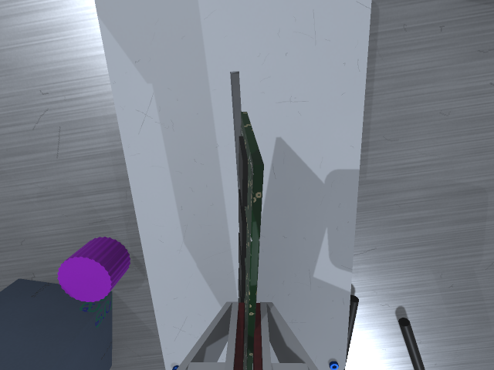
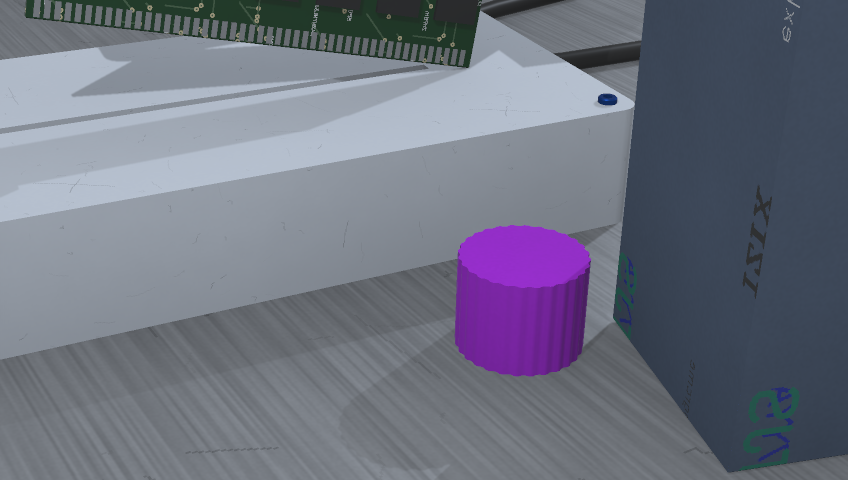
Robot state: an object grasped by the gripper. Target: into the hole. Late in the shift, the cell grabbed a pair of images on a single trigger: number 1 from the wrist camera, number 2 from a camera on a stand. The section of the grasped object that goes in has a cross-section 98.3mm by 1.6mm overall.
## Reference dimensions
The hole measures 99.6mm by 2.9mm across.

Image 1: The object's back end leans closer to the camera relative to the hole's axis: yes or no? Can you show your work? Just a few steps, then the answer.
If it were straight, the object would be seen about 32° from end-on
It's seen about 44° from end-on
Its back end leans 44 - 32 = 12° farther from the camera, so its leading end points closer to the camera
Final answer: No
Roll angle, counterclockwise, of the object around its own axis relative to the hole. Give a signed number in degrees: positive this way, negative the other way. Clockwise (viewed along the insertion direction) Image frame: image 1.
-4
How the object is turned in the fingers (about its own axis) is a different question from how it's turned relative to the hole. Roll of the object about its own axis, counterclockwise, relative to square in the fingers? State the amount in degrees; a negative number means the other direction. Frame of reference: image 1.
-1
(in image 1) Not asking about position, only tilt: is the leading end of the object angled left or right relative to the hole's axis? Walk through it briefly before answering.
Leading end at [242, 254]
30 mm back along its center line: [249, 341]
If it were straight, that would be at [234, 322]
The difference has a component of 17.1 px right
At about 4.12 px/mm, that's 17.1 / 4.12 = 4.2 mm
Its back end leans asin(4.2 / 30) = 8° that way, so its leading end points left
Final answer: Left
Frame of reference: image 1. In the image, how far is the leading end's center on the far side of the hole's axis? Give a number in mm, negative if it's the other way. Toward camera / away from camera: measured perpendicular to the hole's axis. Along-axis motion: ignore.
10.2
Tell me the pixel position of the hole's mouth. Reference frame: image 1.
[243, 214]
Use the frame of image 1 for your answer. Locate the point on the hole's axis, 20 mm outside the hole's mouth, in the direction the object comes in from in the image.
[240, 240]
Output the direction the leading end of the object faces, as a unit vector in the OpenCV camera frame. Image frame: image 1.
[-0.11, -0.49, 0.86]
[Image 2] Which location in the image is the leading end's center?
[263, 44]
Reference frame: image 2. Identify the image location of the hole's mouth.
[218, 98]
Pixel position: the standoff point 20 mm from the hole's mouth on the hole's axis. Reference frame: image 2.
[213, 7]
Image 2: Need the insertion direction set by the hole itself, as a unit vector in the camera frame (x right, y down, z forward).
[-0.02, 0.89, 0.46]
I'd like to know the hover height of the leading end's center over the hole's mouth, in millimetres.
10.9 mm
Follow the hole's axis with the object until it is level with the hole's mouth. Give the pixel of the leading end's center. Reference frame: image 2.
[265, 92]
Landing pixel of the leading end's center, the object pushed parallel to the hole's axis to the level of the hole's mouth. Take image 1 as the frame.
[243, 238]
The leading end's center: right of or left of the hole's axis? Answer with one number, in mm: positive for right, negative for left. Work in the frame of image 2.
10.0
